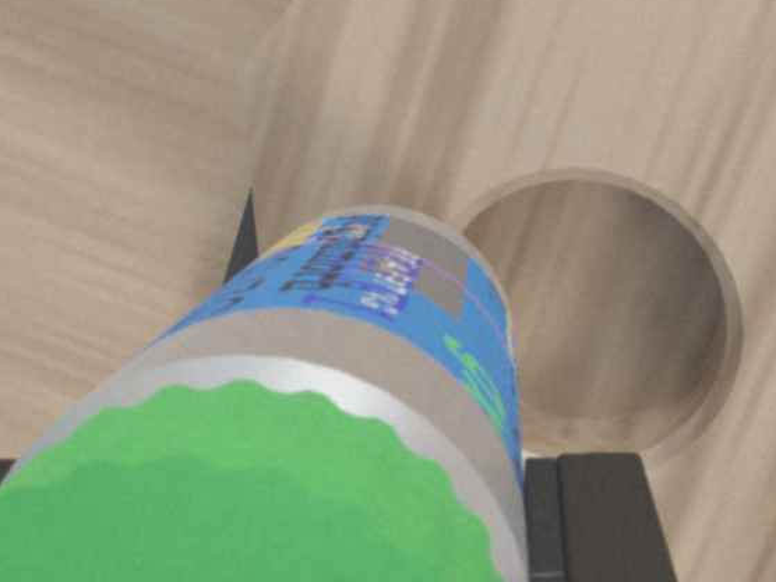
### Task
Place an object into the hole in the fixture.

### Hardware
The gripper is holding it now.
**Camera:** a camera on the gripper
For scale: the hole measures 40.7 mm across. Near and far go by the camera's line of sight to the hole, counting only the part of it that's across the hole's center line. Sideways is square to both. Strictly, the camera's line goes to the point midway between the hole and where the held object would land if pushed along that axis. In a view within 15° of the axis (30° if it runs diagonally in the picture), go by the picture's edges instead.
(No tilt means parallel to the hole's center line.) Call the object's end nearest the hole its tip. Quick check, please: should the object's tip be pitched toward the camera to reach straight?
Yes
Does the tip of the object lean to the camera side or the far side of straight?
It leans to the far side, by 9°.
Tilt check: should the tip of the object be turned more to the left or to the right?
right
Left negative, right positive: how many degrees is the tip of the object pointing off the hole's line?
-6°
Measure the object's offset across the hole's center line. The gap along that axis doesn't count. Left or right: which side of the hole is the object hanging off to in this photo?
left
